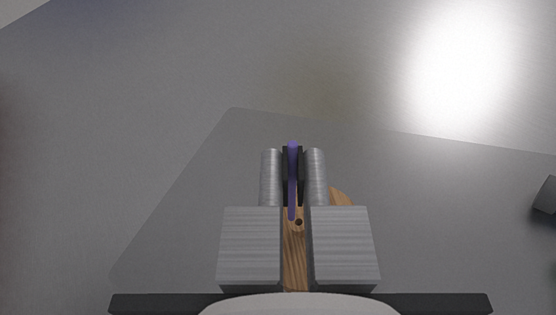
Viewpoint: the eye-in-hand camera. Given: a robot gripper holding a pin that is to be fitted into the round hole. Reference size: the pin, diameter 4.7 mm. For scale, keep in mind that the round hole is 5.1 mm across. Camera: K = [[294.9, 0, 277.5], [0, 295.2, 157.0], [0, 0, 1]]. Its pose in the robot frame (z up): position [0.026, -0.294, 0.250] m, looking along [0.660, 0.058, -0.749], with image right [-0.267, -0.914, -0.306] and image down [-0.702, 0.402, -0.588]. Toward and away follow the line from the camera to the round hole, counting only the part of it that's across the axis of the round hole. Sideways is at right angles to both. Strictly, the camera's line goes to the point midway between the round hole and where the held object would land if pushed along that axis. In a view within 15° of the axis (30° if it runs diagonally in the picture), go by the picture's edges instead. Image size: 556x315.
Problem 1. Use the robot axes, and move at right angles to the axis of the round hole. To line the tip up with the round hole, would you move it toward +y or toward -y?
-y
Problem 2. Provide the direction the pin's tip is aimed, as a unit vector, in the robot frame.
[0.07, 0.27, -0.96]
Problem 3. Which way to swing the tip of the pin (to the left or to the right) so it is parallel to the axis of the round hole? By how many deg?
Right, 15°
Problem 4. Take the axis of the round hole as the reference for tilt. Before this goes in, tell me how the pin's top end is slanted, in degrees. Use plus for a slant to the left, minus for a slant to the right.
-15°
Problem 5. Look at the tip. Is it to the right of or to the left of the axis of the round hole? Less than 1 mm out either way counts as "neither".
Left
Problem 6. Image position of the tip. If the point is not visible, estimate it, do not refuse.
[291, 218]
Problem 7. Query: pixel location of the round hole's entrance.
[298, 222]
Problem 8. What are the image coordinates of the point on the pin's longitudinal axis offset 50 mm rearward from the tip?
[292, 171]
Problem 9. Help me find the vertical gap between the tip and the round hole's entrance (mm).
8.2 mm
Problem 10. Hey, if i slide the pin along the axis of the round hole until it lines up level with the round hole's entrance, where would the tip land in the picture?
[294, 223]
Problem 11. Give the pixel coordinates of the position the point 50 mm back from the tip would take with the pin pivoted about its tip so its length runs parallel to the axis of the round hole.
[263, 174]
